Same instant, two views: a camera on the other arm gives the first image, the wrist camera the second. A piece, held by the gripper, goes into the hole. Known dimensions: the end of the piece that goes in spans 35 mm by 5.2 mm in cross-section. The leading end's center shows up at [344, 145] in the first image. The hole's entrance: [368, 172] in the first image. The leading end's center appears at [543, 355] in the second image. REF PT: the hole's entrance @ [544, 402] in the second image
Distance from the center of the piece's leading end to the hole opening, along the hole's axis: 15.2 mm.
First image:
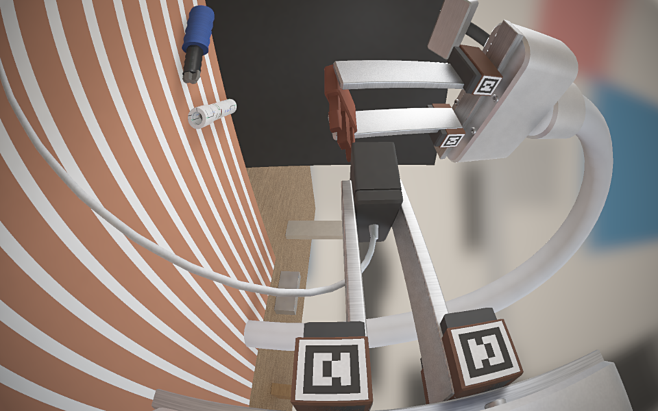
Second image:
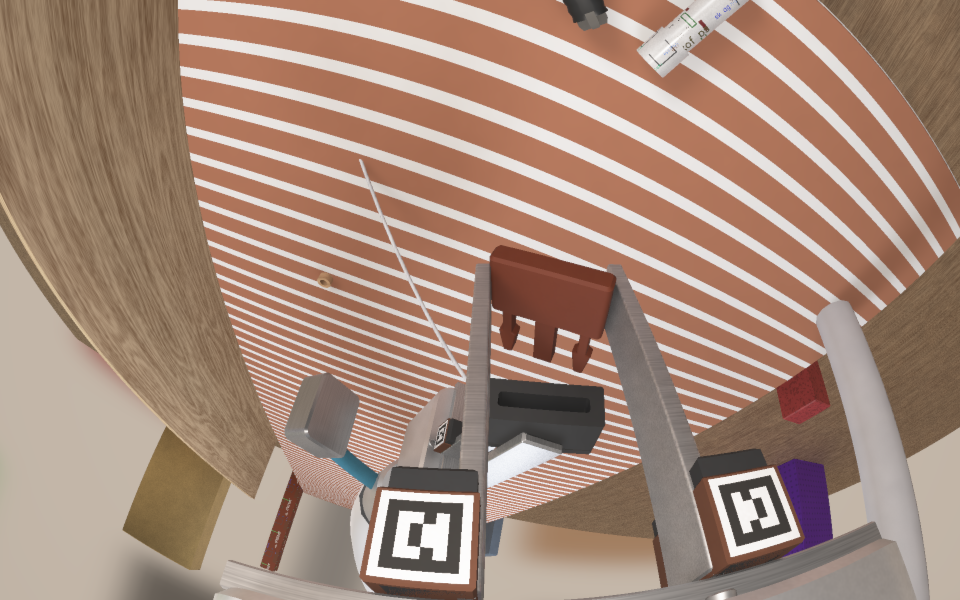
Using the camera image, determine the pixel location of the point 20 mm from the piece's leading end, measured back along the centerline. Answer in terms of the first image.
[342, 117]
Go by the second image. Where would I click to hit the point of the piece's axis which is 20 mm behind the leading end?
[547, 320]
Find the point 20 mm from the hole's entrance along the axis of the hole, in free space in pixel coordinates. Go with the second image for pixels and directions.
[550, 374]
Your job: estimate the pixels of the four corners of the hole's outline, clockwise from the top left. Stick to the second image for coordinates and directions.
[499, 391], [590, 398], [590, 413], [497, 405]
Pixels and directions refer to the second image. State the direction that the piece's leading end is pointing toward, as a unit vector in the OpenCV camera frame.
[0.06, 0.70, 0.71]
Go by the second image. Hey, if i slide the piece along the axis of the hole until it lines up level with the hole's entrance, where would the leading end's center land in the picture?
[540, 377]
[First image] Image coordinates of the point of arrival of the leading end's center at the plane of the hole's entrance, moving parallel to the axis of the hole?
[345, 170]
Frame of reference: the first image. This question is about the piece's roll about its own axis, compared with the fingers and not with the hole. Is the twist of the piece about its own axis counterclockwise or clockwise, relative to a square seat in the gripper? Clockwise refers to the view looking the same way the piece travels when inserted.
Clockwise
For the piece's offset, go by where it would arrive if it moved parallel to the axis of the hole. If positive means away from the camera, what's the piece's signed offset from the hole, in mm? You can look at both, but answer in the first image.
-3.3 mm
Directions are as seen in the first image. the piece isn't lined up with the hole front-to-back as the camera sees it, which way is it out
forward, toward the camera
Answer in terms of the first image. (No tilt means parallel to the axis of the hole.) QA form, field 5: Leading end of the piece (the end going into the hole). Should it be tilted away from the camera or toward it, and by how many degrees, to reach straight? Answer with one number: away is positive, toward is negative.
-2.0°
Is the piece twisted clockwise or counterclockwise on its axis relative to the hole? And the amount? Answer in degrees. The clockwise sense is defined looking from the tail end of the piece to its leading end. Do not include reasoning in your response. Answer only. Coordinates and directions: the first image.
17.5° clockwise
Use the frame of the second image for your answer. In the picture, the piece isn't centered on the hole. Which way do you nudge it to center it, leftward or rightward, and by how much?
Rightward, 3.6 mm
